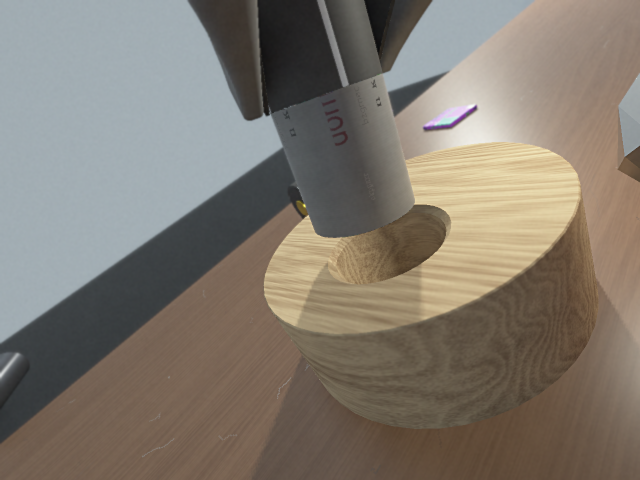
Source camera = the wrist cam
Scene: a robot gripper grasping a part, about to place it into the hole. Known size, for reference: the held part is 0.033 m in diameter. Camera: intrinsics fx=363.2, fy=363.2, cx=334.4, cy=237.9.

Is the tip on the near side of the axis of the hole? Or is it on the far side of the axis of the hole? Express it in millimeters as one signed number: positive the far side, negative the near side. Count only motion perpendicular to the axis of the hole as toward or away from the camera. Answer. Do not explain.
7
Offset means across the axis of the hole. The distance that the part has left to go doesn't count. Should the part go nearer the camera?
Yes
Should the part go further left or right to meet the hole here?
right
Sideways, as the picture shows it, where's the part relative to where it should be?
Too far left
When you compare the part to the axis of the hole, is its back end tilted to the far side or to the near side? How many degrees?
5 degrees to the far side
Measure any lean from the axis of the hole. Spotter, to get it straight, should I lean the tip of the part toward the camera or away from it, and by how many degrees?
Away from the camera, 5°
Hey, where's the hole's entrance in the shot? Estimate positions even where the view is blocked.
[386, 240]
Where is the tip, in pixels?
[363, 214]
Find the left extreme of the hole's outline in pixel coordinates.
[333, 264]
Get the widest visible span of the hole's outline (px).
118
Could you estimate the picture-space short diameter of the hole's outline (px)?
57
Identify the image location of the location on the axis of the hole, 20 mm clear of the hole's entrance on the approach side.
[360, 184]
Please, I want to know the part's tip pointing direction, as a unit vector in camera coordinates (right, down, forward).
[0.31, 0.88, 0.36]
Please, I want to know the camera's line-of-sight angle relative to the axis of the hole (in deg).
61
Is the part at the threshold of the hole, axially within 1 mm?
no
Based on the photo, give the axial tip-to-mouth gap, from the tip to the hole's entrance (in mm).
8
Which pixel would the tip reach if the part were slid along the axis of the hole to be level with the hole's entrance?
[373, 234]
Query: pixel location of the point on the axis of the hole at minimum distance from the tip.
[376, 219]
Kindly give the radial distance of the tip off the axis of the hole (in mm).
8
